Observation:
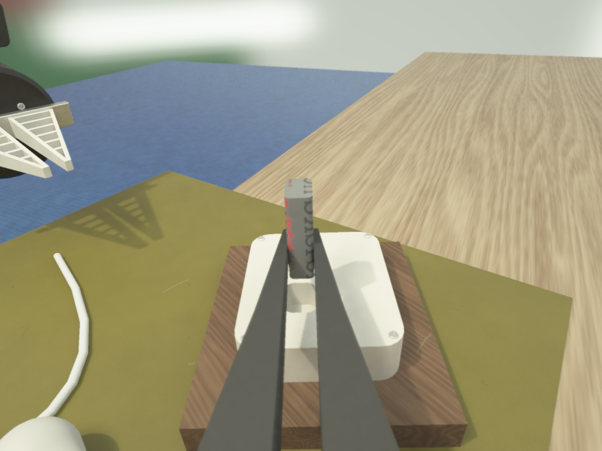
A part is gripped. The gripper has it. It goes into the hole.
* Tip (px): x=301, y=266
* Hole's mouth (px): x=300, y=297
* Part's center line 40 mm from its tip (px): x=298, y=189
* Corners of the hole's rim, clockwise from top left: x=285, y=283, x=314, y=282, x=316, y=312, x=284, y=313
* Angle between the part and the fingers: 90°
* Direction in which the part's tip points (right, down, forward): [0.04, 0.85, 0.53]
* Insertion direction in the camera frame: [0.04, 0.85, 0.53]
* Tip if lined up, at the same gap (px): x=298, y=266
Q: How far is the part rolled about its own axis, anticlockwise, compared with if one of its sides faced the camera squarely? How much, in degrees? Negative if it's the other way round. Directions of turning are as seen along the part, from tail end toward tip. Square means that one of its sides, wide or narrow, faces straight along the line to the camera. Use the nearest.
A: -2
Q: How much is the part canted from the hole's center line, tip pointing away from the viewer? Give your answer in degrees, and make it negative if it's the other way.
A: 0
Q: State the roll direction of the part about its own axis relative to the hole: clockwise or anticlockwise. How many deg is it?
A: 0°
